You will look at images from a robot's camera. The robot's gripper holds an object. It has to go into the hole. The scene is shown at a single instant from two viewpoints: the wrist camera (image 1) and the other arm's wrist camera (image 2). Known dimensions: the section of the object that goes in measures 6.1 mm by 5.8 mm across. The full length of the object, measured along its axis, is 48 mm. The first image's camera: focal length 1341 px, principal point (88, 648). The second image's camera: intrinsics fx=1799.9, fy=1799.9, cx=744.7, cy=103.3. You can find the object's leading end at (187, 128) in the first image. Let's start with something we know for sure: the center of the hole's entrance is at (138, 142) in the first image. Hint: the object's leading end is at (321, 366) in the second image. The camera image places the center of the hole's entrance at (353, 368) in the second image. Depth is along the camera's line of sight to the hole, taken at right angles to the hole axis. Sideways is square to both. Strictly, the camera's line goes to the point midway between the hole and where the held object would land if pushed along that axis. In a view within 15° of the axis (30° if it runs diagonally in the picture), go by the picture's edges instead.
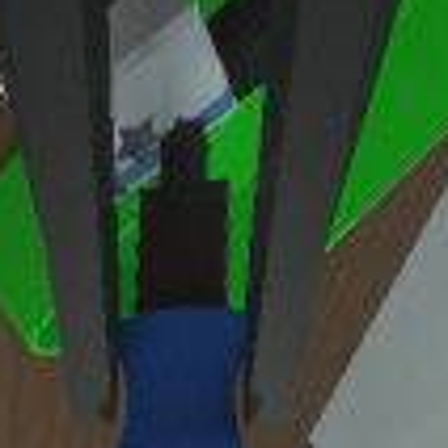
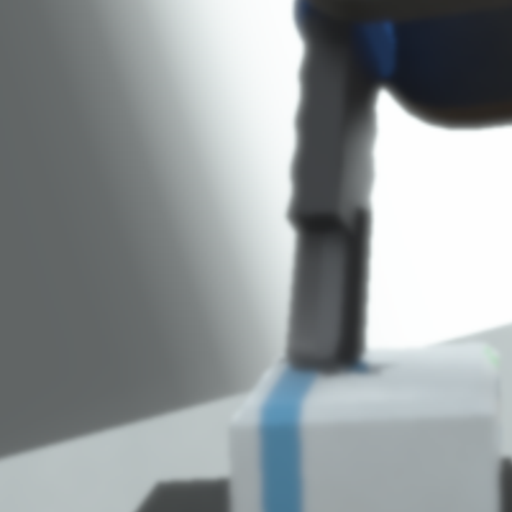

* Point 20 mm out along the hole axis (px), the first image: (221, 243)
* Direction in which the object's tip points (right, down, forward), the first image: [0.04, -0.94, 0.34]
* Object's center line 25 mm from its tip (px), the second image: (341, 71)
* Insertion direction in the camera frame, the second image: [0.02, 1.00, 0.05]
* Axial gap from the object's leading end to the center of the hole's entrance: 1 mm
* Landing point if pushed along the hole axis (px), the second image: (322, 384)
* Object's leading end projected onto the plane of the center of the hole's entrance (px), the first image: (181, 121)
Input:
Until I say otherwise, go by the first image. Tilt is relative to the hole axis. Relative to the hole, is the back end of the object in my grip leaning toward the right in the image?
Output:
No
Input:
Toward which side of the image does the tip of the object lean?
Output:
Right
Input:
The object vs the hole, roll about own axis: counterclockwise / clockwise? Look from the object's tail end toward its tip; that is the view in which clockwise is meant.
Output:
Clockwise
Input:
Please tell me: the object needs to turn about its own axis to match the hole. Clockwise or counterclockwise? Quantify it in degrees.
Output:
Counterclockwise, 9 degrees
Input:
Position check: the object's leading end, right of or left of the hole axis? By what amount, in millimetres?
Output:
Right, 5 mm
